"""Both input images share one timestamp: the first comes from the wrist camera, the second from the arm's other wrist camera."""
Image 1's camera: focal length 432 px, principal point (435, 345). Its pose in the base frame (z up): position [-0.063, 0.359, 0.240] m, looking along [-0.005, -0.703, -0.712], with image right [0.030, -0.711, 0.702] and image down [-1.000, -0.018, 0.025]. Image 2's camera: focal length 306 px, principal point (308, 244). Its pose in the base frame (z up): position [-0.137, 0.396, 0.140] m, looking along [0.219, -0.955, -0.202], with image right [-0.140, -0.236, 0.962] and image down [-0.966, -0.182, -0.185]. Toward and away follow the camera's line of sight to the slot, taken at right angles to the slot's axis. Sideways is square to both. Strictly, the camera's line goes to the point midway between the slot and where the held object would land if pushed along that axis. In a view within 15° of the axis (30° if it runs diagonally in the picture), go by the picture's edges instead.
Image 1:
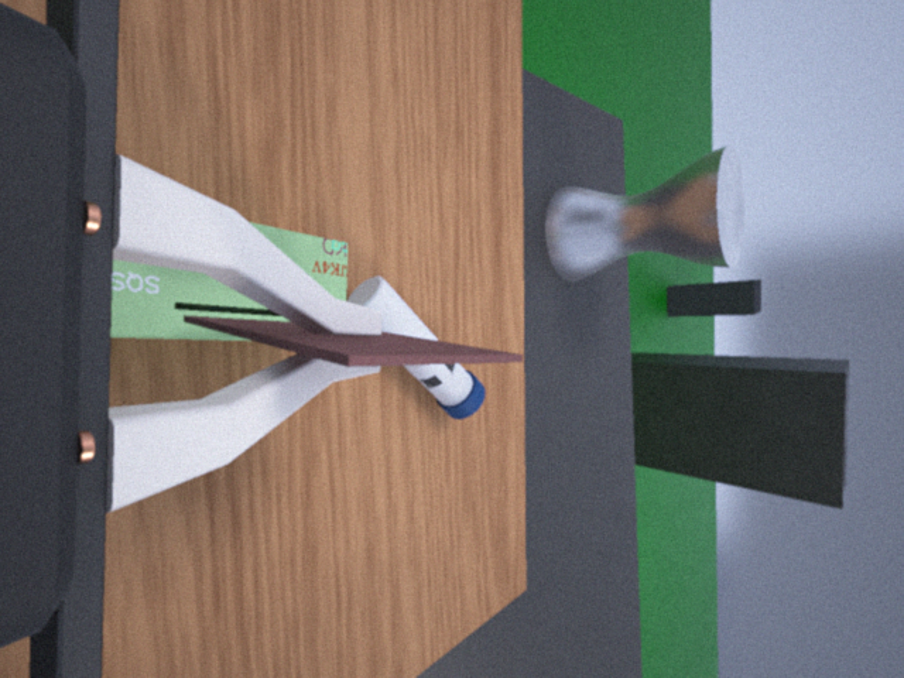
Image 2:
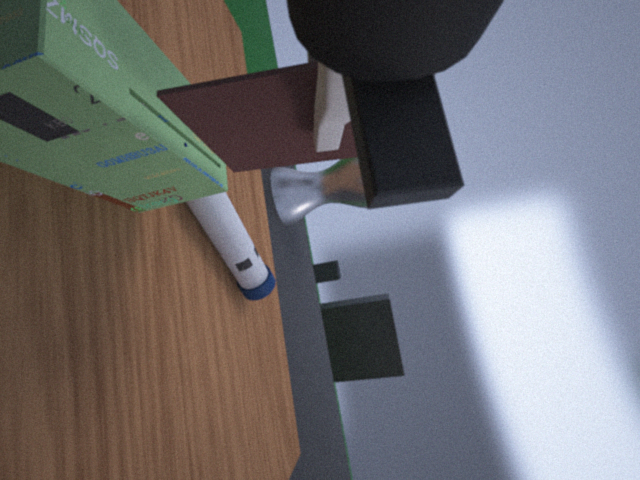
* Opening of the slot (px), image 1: (263, 312)
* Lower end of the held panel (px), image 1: (272, 323)
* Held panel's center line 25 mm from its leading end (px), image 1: (307, 330)
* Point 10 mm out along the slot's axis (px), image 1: (274, 311)
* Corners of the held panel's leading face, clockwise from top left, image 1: (185, 315), (340, 324), (339, 329), (184, 322)
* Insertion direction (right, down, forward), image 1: [-0.70, -0.02, 0.71]
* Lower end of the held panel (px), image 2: (203, 140)
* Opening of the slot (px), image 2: (184, 136)
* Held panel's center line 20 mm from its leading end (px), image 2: (246, 134)
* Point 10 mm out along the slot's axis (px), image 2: (204, 131)
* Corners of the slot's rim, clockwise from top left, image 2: (129, 87), (220, 164), (220, 168), (129, 93)
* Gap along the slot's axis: 9.2 mm
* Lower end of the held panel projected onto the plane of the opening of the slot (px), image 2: (185, 145)
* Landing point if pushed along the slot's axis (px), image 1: (262, 323)
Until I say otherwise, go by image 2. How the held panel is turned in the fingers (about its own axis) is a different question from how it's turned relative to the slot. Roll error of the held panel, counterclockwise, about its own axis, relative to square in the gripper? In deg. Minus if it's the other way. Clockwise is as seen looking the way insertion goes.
0.1
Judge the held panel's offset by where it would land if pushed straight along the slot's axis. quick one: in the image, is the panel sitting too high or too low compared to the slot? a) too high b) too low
b
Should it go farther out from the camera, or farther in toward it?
Farther out from the camera, 2.9 mm.
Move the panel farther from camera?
Yes
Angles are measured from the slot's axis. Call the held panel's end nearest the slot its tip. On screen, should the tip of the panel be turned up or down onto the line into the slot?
down
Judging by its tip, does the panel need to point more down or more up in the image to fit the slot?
down
